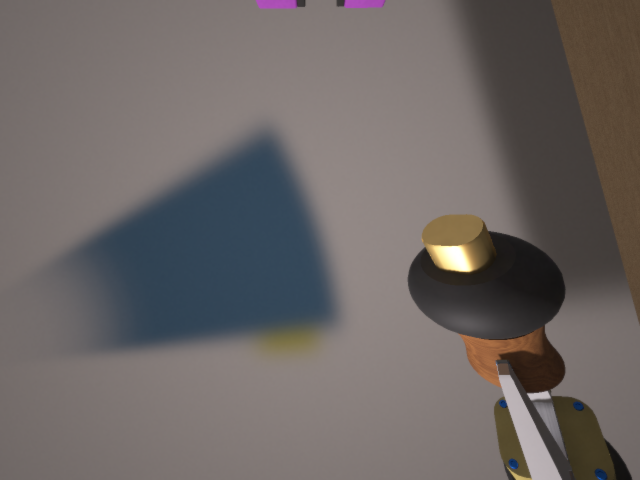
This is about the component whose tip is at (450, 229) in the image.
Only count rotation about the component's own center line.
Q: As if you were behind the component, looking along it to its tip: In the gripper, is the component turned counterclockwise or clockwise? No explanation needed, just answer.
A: Counterclockwise
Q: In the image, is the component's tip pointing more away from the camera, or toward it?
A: Toward
